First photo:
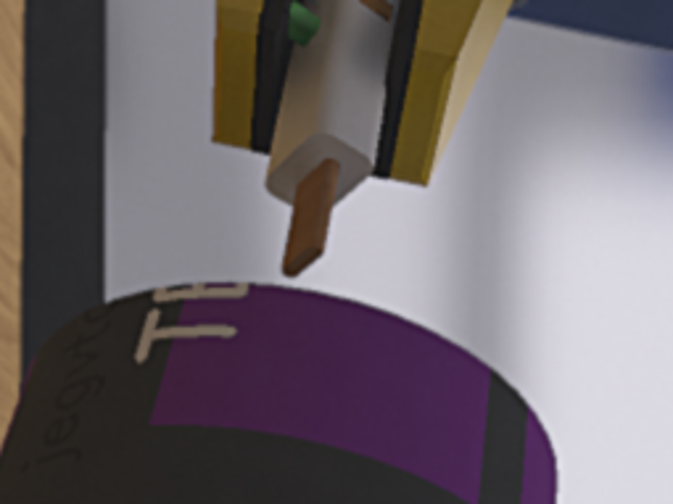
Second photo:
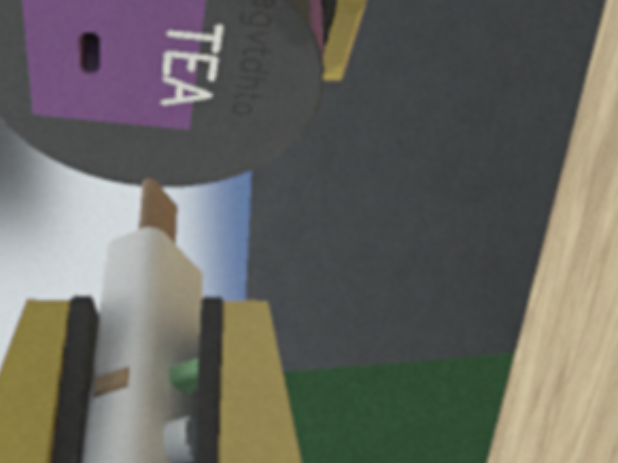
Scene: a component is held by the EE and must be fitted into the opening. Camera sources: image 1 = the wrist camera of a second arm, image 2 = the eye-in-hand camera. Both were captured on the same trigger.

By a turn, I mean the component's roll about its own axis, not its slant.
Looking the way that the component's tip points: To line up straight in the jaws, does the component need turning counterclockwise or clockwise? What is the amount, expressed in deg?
Clockwise, 28.9°
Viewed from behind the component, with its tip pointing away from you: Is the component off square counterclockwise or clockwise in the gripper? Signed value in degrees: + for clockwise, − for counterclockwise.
-28.9
